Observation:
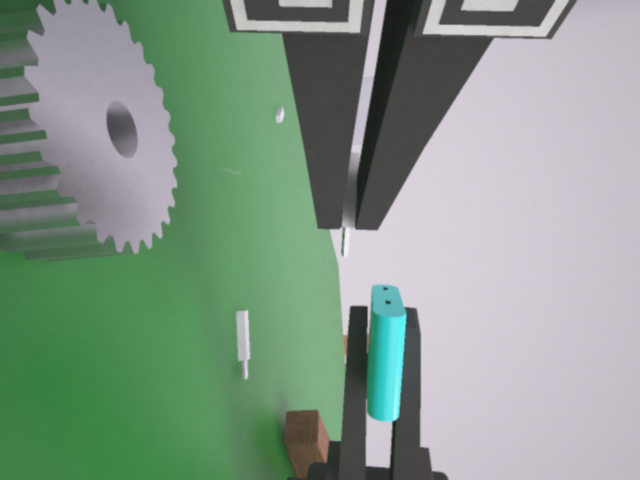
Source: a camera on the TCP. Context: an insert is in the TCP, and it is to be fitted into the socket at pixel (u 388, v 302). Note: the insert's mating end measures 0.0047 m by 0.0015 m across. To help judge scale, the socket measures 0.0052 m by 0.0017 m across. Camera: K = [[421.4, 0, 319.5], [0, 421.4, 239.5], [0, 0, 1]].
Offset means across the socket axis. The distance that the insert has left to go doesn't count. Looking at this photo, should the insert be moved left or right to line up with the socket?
It should be moved right.
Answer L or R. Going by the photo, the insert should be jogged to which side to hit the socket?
R
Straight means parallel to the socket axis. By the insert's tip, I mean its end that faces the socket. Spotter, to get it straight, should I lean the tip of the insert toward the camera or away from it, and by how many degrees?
Away from the camera, 11°
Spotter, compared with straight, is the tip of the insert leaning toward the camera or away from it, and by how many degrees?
Toward the camera, 11°
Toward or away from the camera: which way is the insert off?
Toward the camera
